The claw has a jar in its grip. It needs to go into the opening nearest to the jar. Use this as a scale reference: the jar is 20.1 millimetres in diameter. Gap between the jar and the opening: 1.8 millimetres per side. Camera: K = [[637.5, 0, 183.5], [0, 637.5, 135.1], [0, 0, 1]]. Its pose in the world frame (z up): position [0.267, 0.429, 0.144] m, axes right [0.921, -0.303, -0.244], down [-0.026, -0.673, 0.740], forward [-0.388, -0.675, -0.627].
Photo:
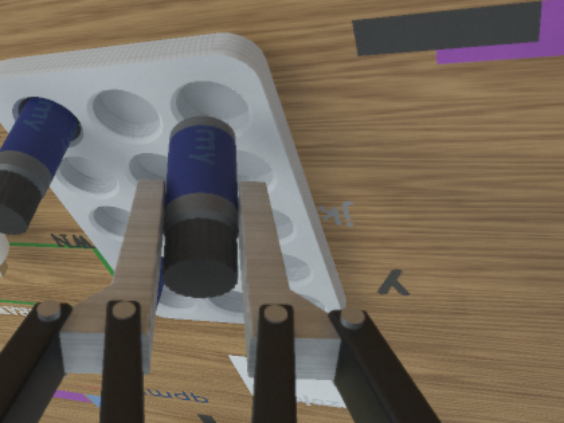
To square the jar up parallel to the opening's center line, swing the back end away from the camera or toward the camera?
away

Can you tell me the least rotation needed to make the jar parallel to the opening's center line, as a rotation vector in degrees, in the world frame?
[-1, -13, 0]

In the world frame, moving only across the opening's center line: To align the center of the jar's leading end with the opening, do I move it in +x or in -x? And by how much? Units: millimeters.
-x, 0.1 mm

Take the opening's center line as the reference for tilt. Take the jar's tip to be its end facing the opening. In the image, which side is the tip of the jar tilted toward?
Left

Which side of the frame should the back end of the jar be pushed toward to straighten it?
Left

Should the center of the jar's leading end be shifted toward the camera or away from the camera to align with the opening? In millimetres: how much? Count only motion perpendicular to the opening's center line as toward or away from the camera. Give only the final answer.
away, 1.1 mm

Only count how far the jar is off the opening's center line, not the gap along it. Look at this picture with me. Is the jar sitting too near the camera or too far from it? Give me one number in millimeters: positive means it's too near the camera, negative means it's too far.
+1.1 mm
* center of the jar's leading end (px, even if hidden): (202, 134)
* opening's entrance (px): (211, 112)
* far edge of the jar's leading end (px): (197, 152)
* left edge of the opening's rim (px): (175, 101)
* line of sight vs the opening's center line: 48.4°
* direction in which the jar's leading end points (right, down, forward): [0.03, -0.73, 0.69]
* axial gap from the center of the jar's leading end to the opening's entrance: 10.8 mm
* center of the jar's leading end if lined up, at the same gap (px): (203, 137)
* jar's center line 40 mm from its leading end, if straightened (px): (168, 246)
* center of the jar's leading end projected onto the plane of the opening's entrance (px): (210, 109)
